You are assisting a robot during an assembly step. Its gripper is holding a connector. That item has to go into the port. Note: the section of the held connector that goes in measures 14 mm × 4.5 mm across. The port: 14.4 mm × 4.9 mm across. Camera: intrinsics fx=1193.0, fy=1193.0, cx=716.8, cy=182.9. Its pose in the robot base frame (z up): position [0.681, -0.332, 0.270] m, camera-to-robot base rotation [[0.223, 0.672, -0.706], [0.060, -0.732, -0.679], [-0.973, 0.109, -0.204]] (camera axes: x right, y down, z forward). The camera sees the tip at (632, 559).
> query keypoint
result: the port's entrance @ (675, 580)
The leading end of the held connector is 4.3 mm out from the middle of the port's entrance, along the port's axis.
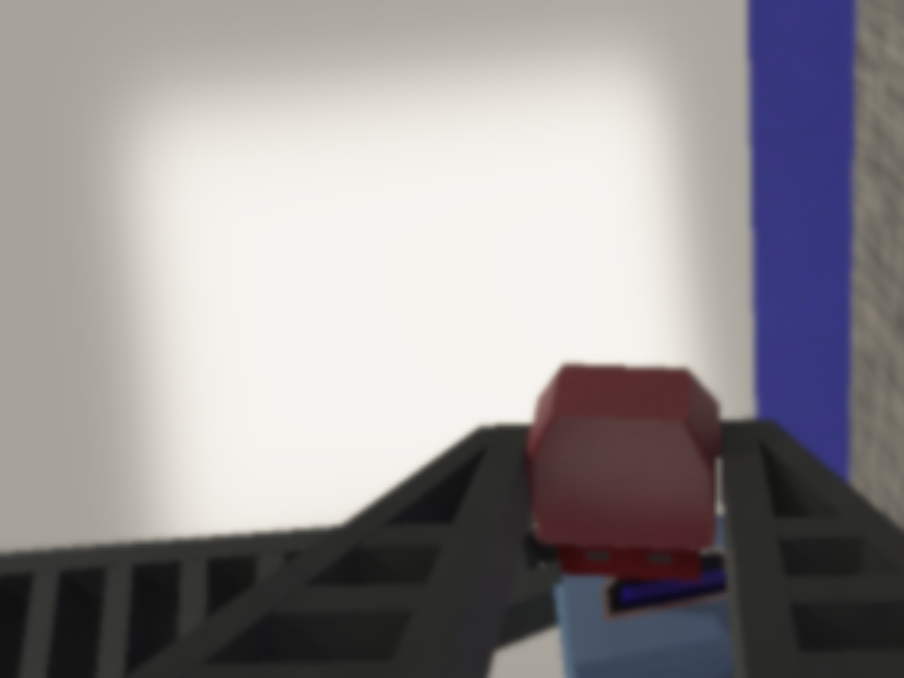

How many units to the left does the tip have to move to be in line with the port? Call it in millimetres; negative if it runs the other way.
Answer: -4.1

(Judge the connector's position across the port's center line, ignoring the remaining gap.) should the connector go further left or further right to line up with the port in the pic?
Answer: further right

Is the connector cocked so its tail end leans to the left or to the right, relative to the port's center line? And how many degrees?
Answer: Right, 2 deg

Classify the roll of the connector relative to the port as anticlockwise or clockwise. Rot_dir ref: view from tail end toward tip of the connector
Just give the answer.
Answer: Clockwise

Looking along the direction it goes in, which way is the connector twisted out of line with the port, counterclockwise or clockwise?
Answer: It's twisted 14° clockwise out of line.

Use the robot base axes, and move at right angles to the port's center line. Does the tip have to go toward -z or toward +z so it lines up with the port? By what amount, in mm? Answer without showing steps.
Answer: -z, 4.0 mm

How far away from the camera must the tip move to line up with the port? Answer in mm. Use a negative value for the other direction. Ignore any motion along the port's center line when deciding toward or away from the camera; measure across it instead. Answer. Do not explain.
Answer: -0.7

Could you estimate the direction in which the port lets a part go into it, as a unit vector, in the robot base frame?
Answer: [0.00, -1.00, -0.08]

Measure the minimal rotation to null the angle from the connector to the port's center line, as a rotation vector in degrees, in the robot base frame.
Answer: [2, 0, -1]

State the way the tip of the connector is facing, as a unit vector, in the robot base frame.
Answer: [0.03, -1.00, -0.04]
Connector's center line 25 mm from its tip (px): (623, 407)
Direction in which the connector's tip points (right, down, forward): [-0.02, 0.74, 0.67]
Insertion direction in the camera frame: [0.01, 0.72, 0.69]
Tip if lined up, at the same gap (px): (673, 560)
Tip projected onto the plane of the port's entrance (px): (635, 580)
